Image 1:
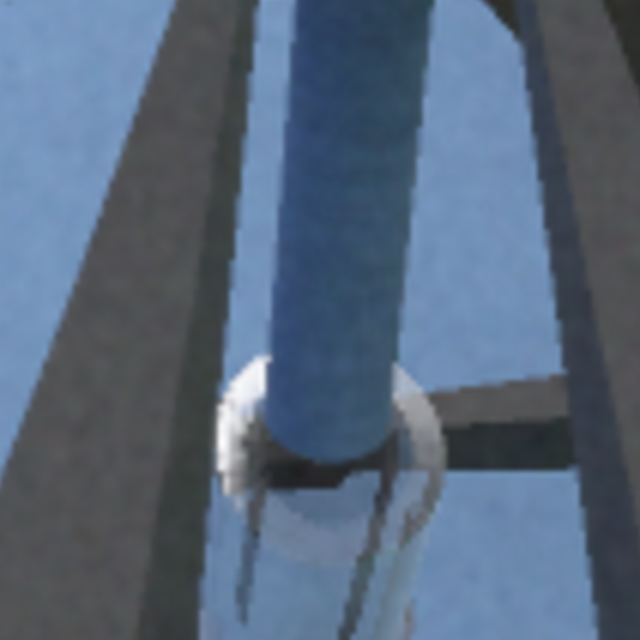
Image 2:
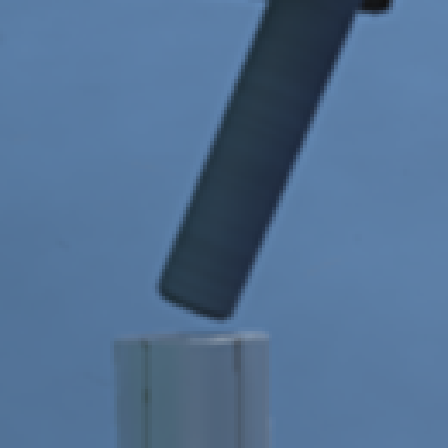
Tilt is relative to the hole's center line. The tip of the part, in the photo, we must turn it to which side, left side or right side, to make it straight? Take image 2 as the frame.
right
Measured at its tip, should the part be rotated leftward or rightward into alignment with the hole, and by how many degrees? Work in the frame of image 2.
Rightward, 23°
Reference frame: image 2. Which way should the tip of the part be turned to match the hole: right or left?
Right
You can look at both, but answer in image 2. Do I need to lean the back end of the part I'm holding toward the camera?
No.
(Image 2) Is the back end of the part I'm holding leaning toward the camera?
Yes.
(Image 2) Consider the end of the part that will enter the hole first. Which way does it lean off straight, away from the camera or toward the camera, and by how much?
Away from the camera, 5°
